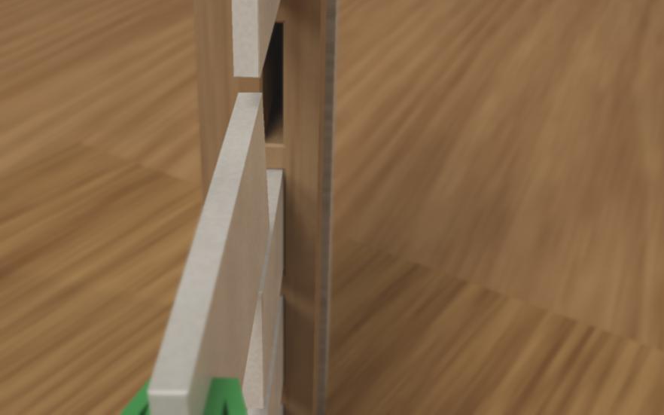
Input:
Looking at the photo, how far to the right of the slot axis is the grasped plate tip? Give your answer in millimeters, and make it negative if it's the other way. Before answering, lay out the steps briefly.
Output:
Tip at (254, 161), slot at (272, 85)
Gap along the axis ≈ 29.5 mm
Pushed straight in, it lands at (270, 91)
Its miss has a component of 0.8 px to the left
Scale that way ≈ 5.33 px/mm
Offset = 0.8 / 5.33 = 0.2 mm
Final answer: -0.2
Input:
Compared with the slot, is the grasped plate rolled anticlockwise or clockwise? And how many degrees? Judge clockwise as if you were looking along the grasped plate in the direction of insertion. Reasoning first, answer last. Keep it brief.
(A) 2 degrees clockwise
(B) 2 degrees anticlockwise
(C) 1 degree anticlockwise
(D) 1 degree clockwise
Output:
Across its tip, its midline runs from (243, 161) to (266, 161)
Matched to the slot, that would run from (243, 161) to (266, 162)
So it's rolled about 2° anticlockwise
Final answer: B
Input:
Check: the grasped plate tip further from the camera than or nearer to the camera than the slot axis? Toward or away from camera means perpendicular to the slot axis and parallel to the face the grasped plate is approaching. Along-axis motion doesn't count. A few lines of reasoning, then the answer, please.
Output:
Tip at (254, 161), slot at (272, 85)
Gap along the axis ≈ 29.5 mm
Pushed straight in, it lands at (270, 91)
Its miss has a component of 5.8 px further from the camera
Scale that way ≈ 4.89 px/mm
Offset = 5.8 / 4.89 = 1.2 mm
Final answer: Further
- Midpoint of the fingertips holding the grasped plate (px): (198, 408)
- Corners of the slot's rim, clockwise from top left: (261, 22), (283, 23), (283, 145), (262, 144)
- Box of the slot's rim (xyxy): [261, 22, 283, 145]
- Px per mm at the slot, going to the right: 5.3
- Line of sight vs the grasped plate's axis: 28 degrees
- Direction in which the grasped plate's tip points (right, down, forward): [0.00, -0.48, 0.88]
